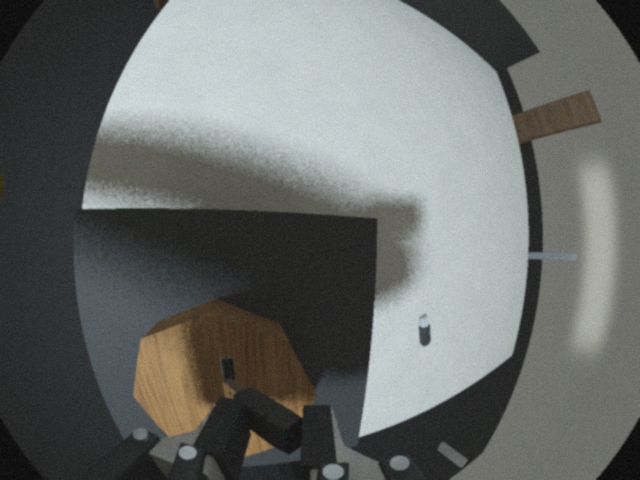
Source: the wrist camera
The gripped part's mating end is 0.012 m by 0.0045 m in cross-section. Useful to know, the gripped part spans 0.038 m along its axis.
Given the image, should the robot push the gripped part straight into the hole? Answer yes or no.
No. Tilt the gripped part's back end 31° left and 11° away from the camera, pivoting on its tip. Shift the gripped part 1 mm left and 5 mm towards the camera. Then slide it straight in.
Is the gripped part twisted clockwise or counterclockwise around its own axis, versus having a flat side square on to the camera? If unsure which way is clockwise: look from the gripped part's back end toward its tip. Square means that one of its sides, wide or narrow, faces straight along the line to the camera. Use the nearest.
clockwise
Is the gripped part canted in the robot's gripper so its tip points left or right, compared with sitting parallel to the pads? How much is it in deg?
50° left
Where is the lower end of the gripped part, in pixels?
(228, 391)
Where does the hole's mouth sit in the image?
(228, 370)
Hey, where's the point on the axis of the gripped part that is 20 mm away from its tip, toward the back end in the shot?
(258, 413)
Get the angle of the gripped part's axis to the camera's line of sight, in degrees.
40
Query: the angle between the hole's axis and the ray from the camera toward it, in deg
32
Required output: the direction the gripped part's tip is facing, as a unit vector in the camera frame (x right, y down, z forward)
[-0.79, 0.07, 0.62]
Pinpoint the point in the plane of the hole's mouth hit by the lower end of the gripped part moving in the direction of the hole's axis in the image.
(229, 379)
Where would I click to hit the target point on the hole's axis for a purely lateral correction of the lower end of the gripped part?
(227, 381)
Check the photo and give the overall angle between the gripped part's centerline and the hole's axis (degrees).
33
